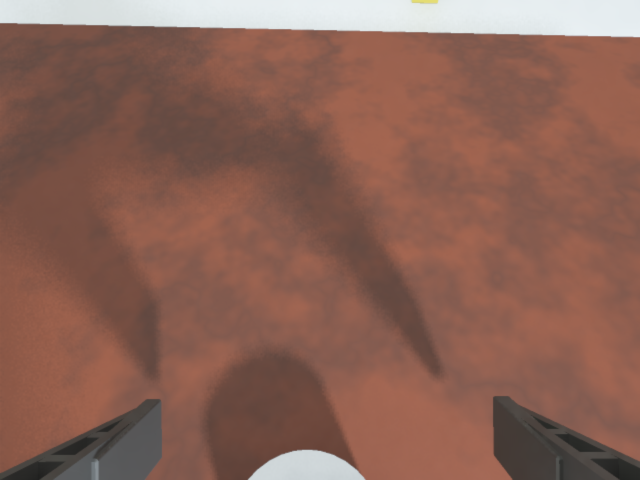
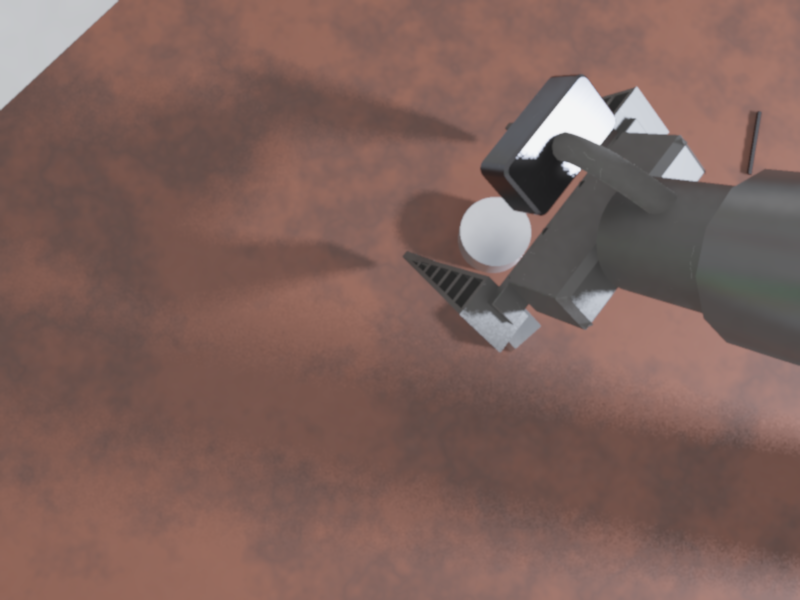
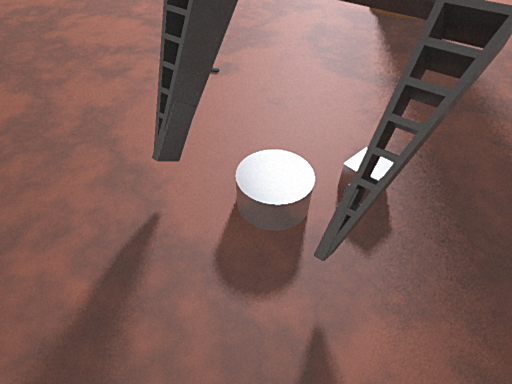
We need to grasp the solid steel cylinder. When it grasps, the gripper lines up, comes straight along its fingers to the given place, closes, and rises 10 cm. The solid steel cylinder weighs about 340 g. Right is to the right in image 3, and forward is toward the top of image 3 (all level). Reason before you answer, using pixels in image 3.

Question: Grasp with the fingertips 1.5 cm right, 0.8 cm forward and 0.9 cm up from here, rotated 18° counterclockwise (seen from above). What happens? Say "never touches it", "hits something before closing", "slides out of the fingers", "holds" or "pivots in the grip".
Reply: Open fingertips: (175, 157) and (358, 204)
Their height above the table: 3.2 cm
Way in: clear.
Between the pads: nothing. They close 0.4 cm short of it.
Answer: never touches it
